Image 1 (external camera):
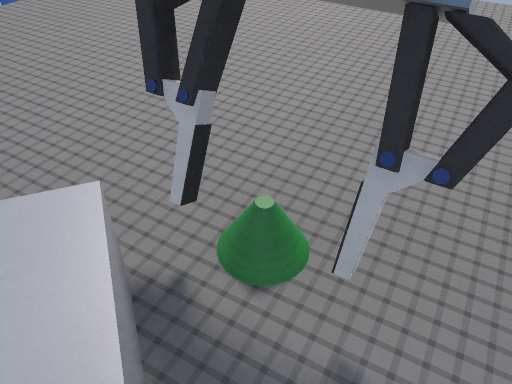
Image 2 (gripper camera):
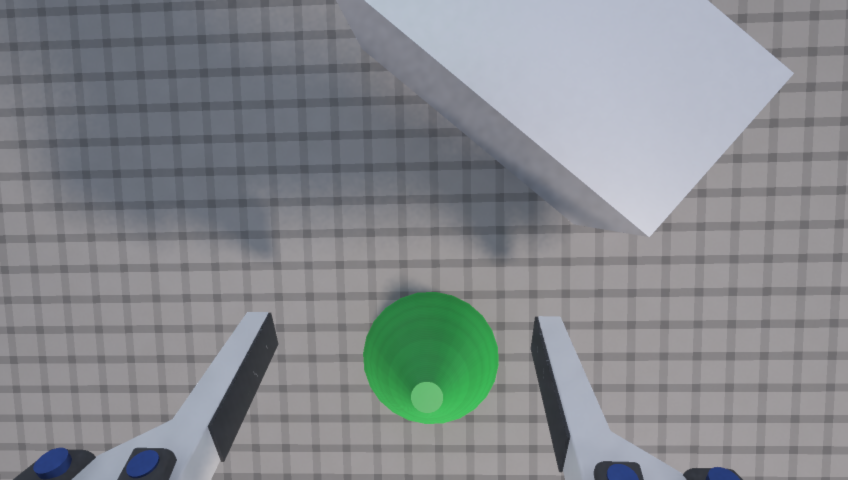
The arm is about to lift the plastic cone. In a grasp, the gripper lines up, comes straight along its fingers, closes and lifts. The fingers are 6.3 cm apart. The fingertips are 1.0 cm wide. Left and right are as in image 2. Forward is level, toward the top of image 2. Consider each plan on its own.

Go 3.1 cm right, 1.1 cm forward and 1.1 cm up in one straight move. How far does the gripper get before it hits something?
All the way

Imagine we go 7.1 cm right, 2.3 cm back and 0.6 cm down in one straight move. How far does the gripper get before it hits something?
About 3.3 cm
